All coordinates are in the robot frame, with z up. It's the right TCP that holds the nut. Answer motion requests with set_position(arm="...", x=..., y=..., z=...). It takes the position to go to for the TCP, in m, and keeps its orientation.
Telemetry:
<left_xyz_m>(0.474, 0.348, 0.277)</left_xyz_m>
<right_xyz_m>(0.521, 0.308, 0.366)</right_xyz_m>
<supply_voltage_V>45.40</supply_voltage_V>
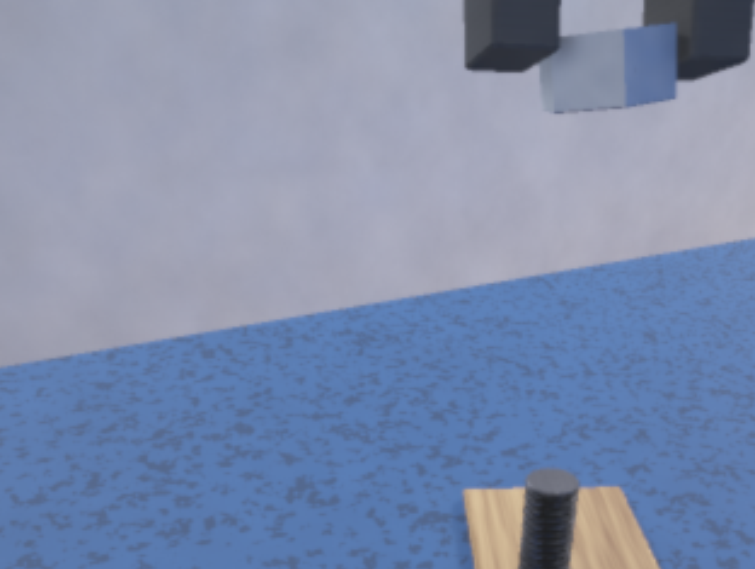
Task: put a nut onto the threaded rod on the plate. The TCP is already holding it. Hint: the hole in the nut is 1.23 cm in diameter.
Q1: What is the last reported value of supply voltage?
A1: 45.40 V
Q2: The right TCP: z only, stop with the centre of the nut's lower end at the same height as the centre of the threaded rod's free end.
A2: set_position(arm="right", x=0.521, y=0.308, z=0.292)
